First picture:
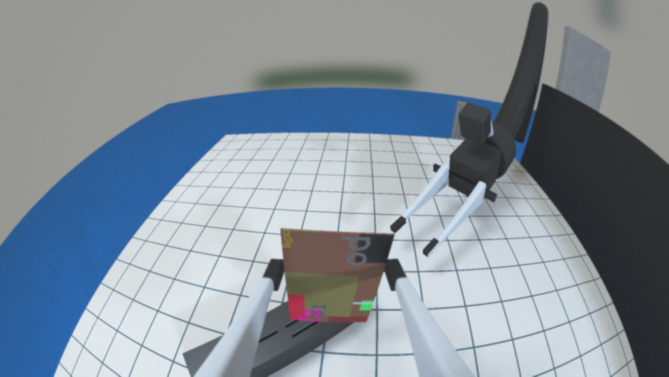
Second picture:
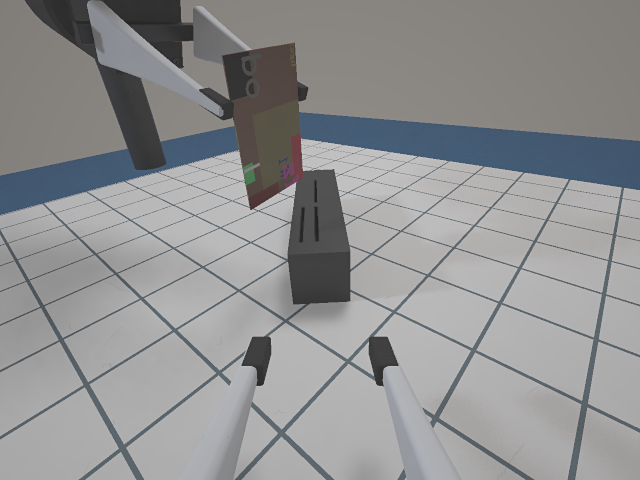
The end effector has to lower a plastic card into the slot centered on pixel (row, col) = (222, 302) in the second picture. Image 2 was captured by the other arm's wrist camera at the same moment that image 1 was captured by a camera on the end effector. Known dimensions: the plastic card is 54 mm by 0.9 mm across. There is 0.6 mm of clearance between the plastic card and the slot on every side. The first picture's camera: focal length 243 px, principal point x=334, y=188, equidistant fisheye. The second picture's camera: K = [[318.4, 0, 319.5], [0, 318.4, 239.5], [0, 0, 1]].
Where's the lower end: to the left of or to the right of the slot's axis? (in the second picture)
left
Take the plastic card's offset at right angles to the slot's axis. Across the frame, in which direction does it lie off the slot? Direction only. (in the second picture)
left
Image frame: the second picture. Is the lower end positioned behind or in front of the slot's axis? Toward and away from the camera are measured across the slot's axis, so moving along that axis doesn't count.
behind
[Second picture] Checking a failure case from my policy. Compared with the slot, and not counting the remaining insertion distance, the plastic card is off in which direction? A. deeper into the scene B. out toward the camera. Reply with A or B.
A
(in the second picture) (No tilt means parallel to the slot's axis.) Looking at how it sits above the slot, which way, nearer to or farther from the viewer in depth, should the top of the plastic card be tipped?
Away from the viewer
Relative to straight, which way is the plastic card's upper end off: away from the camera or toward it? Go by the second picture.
Its upper end is off toward the camera.
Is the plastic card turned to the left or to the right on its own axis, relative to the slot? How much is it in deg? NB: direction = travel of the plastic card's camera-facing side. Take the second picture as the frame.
left, 37°
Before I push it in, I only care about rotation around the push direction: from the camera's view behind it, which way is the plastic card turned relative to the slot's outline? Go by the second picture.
Clockwise
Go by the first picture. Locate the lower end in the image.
x=328, y=321
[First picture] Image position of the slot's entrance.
x=320, y=318
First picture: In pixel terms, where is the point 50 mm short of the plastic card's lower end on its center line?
x=333, y=279
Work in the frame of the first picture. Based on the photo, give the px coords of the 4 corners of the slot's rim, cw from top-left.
x=291, y=334, x=346, y=300, x=348, y=301, x=293, y=336
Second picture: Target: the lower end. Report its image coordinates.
x=278, y=192
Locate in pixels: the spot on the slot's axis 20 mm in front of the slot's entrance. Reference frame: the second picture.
x=299, y=196
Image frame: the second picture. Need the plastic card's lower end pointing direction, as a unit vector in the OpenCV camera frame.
[0.02, 0.79, 0.61]
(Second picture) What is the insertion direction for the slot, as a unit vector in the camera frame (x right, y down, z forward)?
[0.05, 0.87, 0.50]
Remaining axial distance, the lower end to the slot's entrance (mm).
23.1 mm
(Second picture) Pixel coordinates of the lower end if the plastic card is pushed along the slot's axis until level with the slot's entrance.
x=282, y=222
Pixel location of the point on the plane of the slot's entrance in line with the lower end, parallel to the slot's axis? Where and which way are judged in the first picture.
x=329, y=332
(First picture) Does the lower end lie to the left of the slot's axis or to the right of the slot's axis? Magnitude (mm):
right, 5.5 mm
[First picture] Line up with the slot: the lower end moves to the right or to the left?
left
